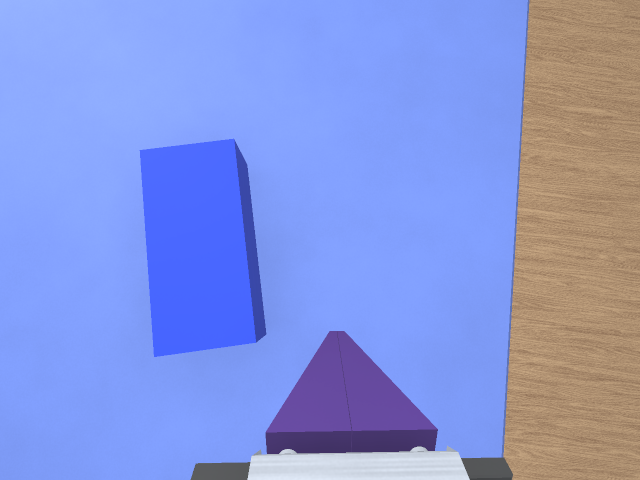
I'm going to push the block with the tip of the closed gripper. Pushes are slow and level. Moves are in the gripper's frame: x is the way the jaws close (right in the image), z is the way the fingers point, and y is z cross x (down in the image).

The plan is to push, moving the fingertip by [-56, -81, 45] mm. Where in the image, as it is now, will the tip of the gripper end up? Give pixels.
[216, 142]

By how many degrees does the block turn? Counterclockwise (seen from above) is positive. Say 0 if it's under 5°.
14
